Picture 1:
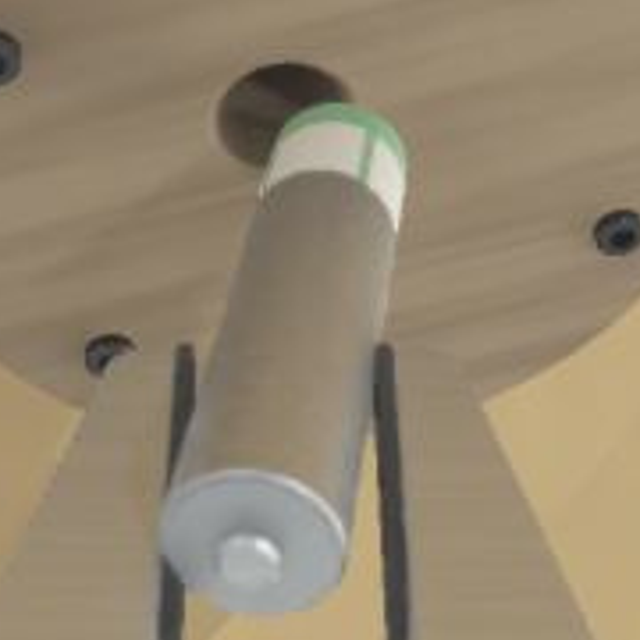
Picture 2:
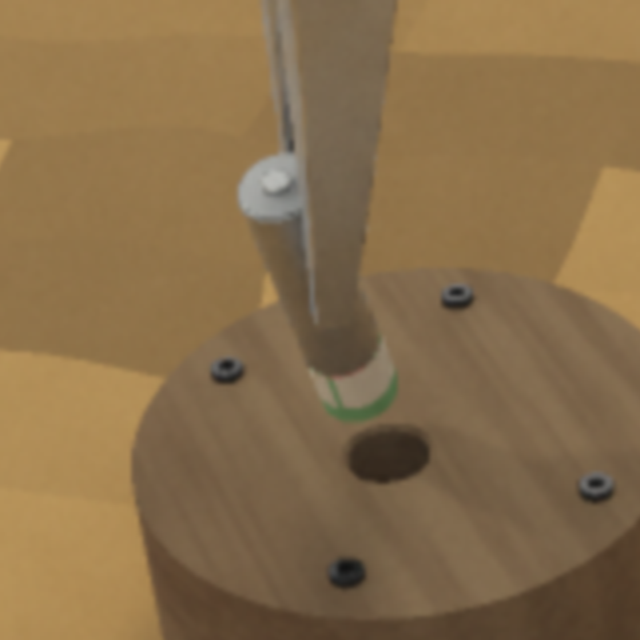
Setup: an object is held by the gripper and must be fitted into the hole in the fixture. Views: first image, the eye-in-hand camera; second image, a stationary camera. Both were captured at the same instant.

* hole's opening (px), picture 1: (282, 122)
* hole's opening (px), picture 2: (387, 452)
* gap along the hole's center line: 8.3 mm
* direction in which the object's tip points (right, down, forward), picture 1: [0.14, -0.47, 0.87]
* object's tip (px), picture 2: (360, 391)

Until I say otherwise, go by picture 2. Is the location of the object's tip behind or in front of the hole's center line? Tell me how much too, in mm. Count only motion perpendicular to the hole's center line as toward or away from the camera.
3.3 mm behind
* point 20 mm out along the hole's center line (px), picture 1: (318, 286)
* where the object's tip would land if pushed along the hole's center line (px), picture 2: (367, 440)
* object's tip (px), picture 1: (340, 160)
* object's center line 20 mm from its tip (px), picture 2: (324, 302)
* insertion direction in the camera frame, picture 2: [0.11, 0.83, 0.54]
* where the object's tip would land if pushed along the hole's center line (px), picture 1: (324, 98)

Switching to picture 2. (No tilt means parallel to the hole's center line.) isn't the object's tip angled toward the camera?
no
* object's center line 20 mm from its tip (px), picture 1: (307, 303)
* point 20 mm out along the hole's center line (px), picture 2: (370, 331)

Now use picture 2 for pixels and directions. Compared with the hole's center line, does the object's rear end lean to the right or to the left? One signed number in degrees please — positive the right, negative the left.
-8

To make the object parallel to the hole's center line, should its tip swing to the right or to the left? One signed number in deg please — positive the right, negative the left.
-8
